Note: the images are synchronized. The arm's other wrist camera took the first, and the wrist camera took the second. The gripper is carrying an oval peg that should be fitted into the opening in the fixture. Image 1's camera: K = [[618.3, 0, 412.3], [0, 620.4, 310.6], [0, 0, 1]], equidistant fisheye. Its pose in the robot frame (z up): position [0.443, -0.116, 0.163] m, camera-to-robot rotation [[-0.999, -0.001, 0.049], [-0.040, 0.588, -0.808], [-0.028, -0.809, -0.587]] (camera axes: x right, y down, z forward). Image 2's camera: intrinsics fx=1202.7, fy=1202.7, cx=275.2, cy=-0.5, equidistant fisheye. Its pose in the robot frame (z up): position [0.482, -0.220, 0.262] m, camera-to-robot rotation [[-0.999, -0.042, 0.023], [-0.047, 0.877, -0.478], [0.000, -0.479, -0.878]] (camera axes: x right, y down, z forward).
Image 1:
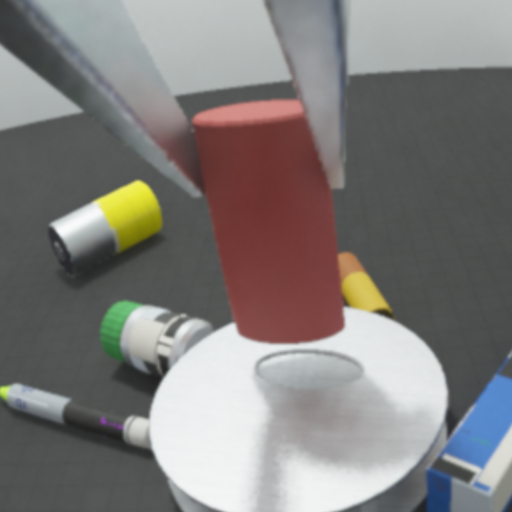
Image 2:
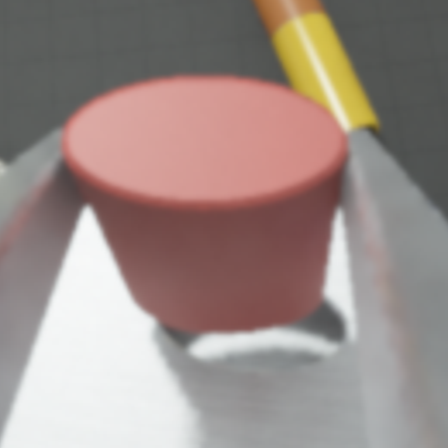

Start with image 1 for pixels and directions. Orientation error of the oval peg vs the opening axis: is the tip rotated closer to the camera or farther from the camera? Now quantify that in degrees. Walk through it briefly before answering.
Tip at [290, 329]
50 mm back along its center line: [268, 195]
If it were straight, that would be at [268, 195]
The difference has a component of 0.0 px farther from the camera
At about 1.36 px/mm, that's 0.0 / 1.36 = 0.0 mm
Its tail end leans asin(0.0 / 50) = 0° that way
So: 0°
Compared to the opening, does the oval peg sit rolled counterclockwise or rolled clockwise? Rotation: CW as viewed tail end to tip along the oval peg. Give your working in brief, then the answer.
Across its tip, its midline runs from [240, 330] to [342, 328]
Matched to the opening, that would run from [242, 326] to [341, 332]
So it's rolled about 7° counterclockwise
So: Counterclockwise
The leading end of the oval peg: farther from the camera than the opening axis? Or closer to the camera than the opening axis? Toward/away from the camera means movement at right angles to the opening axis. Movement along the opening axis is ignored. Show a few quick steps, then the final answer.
Image 1: tip at [290, 329], opening at [308, 367]
Image 2: tip at [226, 288], opening at [250, 321]
Let g be the gap along the axis, d the offset away from image 1's camera, and s the offset to the right in image 1
s ≈ -3.6 mm
In image 1 it looks 13.9 mm out along the axis: 0.76 g + 0.64 d + 0.01 s = 13.9
In image 2 it looks 6.7 mm out along the axis: 0.23 g + 0.96 d + 0.16 s = 6.7
Solving: g = 15.0 mm, d = 4.0 mm
So: Farther
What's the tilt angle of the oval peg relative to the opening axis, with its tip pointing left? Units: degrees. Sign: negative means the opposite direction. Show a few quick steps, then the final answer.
Tip at [290, 329]
50 mm back along its center line: [268, 195]
If it were straight, that would be at [268, 195]
The difference has a component of 0.0 px right
At about 3.33 px/mm, that's 0.0 / 3.33 = 0.0 mm
Its tail end leans asin(0.0 / 50) = 0° that way
So: 0
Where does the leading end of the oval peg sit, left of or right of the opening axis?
Left
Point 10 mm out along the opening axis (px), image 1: [304, 345]
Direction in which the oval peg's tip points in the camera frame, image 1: [0.03, 0.81, 0.59]
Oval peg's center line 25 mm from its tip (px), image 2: [220, 251]
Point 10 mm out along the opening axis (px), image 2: [249, 309]
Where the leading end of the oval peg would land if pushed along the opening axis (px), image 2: [228, 307]
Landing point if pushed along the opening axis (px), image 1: [296, 362]
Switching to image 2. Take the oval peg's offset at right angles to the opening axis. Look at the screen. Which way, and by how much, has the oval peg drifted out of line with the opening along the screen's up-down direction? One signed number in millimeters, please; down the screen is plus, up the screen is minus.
-2.9 mm
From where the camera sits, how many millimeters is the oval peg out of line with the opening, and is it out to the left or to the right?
4.4 mm, to the left
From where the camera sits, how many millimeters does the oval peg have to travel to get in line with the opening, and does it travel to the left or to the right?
4.4 mm, to the right
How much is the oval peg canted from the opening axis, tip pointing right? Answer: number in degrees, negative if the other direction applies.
0
